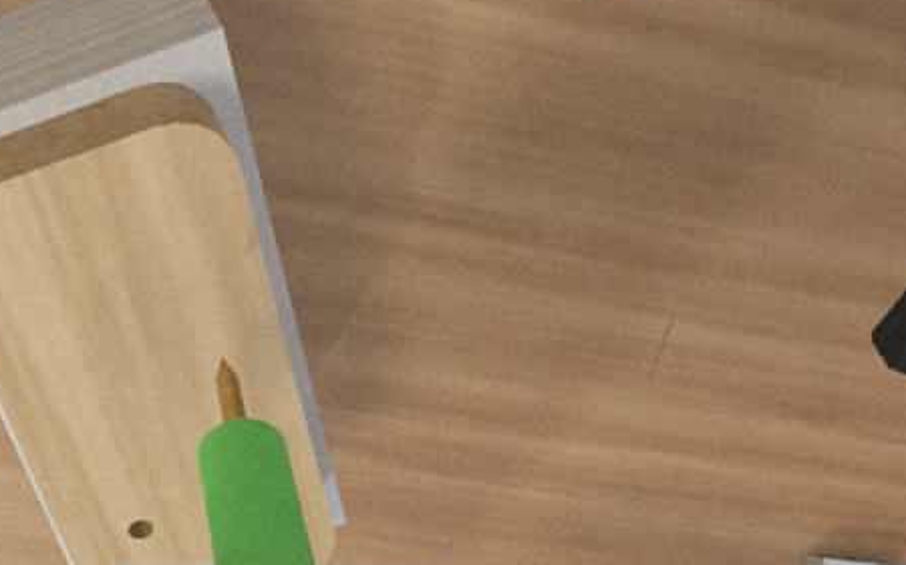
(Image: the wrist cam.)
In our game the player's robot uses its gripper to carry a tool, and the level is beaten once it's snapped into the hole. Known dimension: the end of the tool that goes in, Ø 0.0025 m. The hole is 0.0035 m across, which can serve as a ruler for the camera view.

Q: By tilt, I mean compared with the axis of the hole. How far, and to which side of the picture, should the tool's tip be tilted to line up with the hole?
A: 5° to the left
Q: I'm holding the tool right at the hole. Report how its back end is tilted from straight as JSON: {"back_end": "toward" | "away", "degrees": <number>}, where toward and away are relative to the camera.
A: {"back_end": "away", "degrees": 3}
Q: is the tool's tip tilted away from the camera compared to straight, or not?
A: no
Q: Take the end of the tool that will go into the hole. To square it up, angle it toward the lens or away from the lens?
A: Away from the lens
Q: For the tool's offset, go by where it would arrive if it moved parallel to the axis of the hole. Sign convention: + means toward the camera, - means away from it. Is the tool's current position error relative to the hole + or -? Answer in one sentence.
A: The error is +.
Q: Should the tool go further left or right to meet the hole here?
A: left
